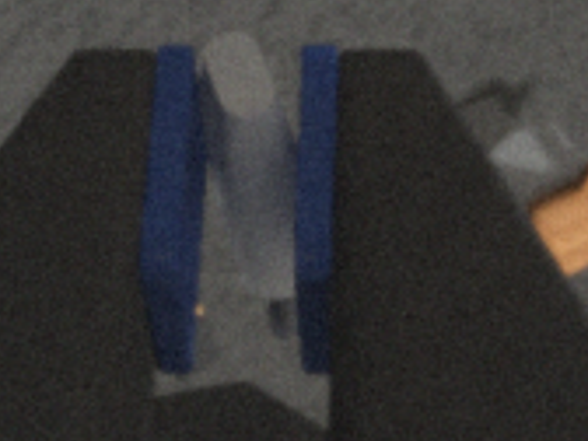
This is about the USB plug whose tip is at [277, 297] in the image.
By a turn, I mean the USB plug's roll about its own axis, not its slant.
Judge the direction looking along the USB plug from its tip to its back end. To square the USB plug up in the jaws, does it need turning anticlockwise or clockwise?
anticlockwise
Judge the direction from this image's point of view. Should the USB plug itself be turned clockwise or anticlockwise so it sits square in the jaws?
clockwise
